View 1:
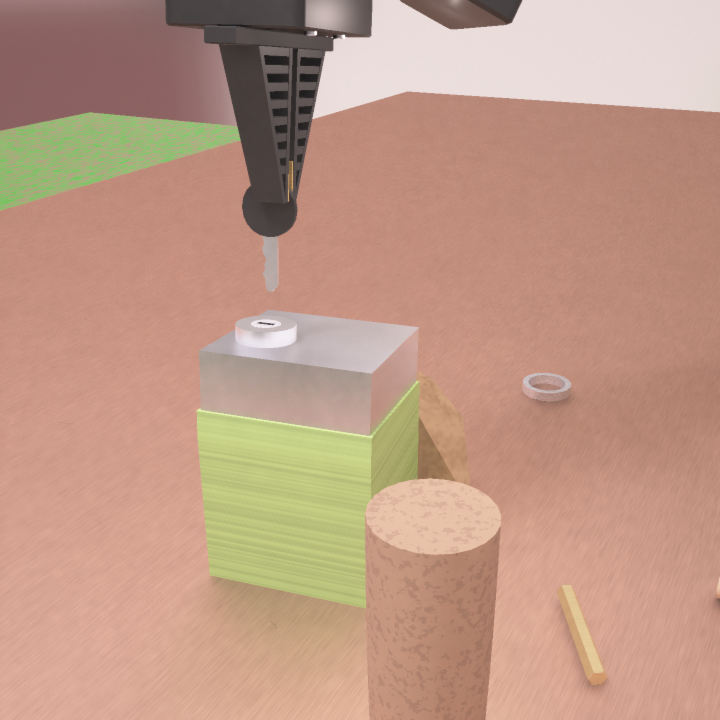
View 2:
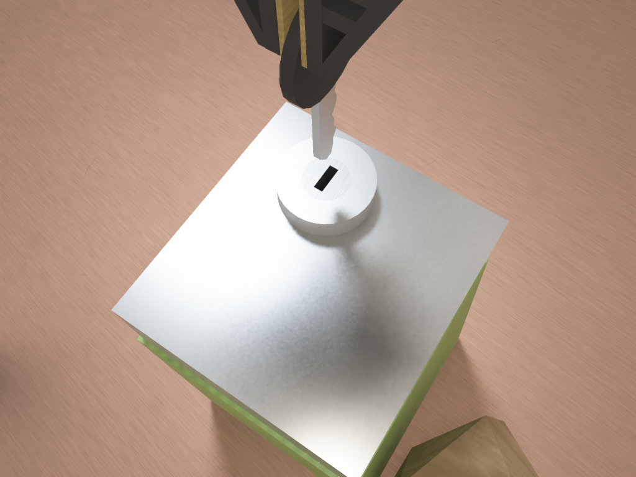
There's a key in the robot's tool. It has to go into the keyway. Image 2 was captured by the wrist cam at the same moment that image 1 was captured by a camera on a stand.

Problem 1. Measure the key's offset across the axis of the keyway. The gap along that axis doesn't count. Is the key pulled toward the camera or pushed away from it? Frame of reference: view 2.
pulled
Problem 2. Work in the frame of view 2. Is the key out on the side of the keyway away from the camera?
No
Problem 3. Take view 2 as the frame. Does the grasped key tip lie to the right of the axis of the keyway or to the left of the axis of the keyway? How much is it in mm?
Left, 0.2 mm
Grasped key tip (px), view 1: [270, 291]
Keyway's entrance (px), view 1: [265, 323]
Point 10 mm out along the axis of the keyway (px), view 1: [265, 301]
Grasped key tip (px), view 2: [325, 154]
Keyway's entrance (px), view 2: [326, 178]
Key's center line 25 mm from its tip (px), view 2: [324, 83]
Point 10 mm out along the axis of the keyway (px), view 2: [326, 157]
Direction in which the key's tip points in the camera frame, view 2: [0.02, 0.43, 0.90]
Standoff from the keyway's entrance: 14.8 mm
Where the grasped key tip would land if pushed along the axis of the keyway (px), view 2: [325, 185]
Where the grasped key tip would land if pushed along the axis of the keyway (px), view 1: [270, 323]
